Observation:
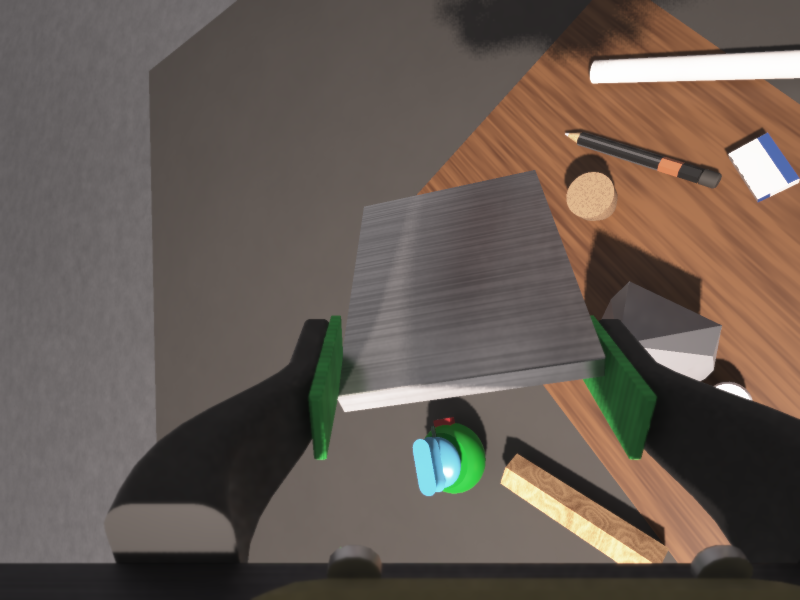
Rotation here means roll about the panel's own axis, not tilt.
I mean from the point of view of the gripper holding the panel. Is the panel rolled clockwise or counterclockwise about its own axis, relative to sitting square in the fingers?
Counterclockwise

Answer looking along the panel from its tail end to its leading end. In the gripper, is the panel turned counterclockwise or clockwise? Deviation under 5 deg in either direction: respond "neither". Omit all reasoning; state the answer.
Counterclockwise

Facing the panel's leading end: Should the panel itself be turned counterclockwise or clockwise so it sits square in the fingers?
Counterclockwise
